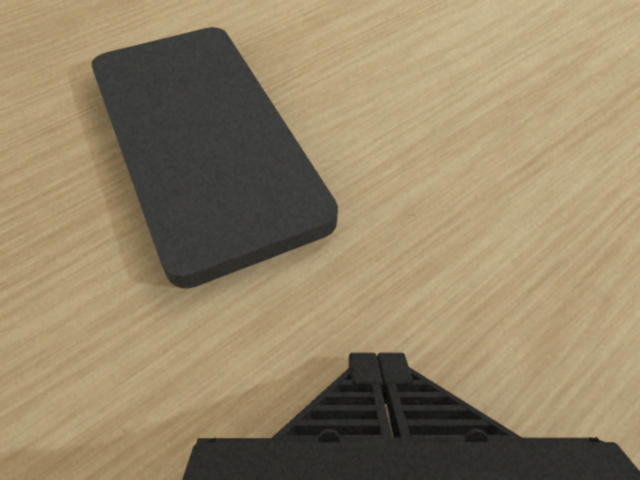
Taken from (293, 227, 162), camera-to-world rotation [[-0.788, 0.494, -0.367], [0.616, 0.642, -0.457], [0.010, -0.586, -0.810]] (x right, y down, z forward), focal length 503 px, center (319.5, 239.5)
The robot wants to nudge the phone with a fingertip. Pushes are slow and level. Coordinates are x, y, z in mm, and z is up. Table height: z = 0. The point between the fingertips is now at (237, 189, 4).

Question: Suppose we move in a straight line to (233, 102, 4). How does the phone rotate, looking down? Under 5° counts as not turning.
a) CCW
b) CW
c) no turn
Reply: c

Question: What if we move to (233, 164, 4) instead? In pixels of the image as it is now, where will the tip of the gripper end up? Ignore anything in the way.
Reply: (338, 302)

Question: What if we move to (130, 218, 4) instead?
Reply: (637, 256)
